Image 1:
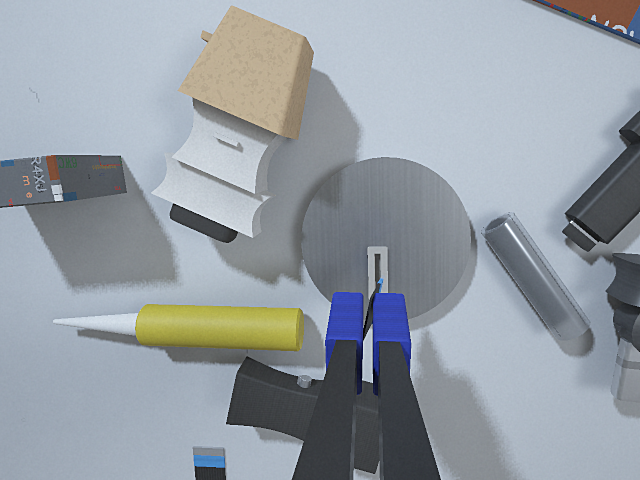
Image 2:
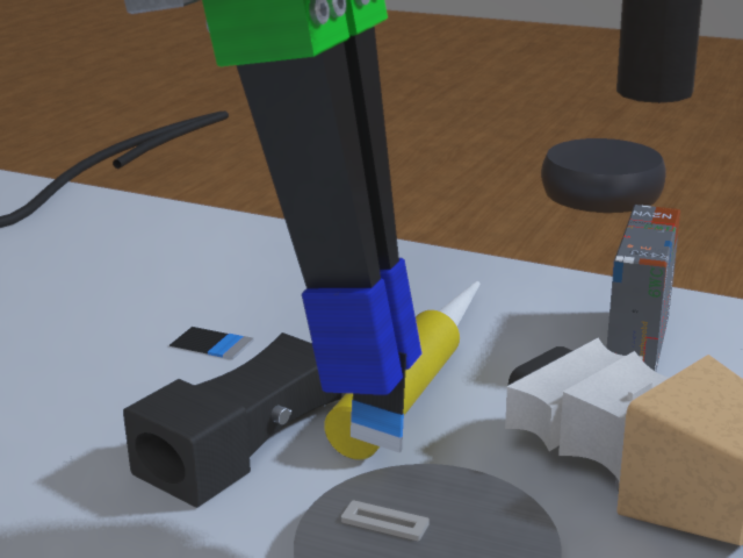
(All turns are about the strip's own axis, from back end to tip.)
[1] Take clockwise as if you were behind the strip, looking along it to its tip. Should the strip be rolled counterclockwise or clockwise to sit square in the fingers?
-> counterclockwise

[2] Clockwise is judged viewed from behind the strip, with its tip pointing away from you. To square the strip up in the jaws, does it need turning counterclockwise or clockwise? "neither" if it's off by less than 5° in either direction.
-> counterclockwise

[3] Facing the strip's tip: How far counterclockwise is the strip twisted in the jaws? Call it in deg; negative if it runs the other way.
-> 11.1
